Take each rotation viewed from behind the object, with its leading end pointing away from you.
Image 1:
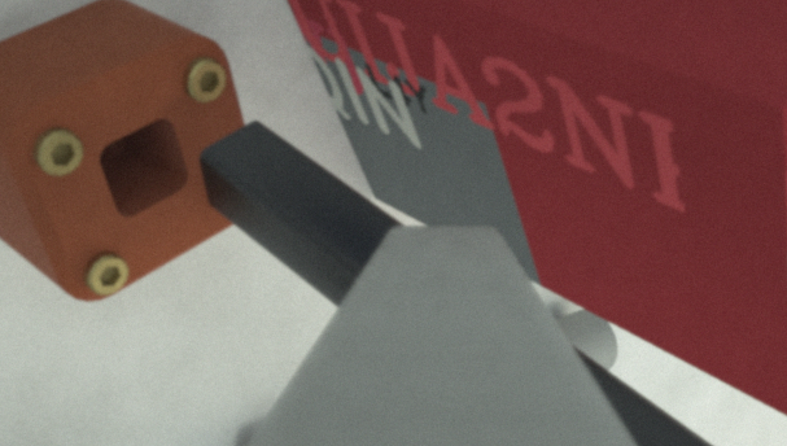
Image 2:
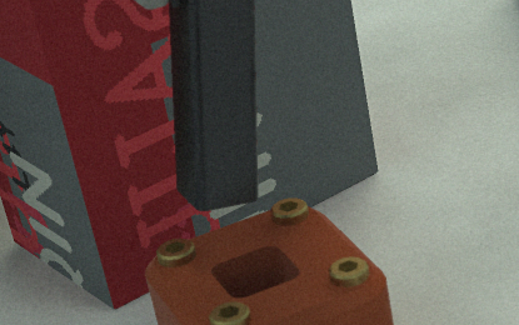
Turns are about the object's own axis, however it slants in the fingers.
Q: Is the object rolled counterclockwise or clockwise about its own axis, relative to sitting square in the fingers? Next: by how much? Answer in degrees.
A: counterclockwise, 16°
